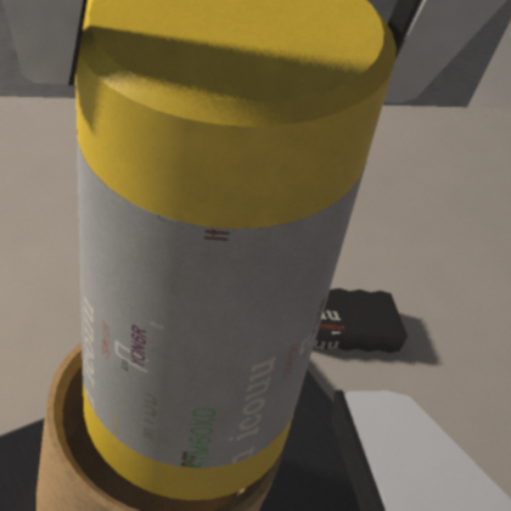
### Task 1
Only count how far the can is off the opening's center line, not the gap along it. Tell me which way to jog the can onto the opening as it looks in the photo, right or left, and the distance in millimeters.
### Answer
Left, 3.6 millimeters
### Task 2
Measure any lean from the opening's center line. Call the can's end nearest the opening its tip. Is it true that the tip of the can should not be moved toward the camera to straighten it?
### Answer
No
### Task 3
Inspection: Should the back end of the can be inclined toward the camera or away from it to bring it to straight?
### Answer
The back end should be inclined 3° away from the camera.
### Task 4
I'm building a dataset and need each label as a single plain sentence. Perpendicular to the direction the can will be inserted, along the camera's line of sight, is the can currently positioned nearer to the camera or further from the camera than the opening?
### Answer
It is positioned further from the camera.
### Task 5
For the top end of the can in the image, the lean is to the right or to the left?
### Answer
left
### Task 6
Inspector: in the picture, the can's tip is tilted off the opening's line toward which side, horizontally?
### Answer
Right
